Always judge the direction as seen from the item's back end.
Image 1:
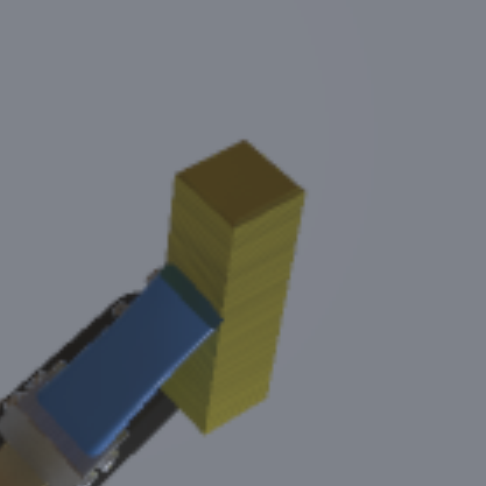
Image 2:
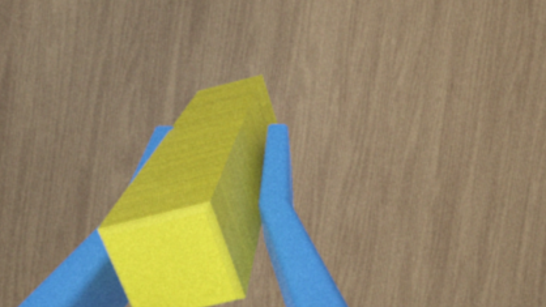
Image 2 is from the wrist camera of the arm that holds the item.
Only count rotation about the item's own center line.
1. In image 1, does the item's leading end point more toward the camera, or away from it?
Toward
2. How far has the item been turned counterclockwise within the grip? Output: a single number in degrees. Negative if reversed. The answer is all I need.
14
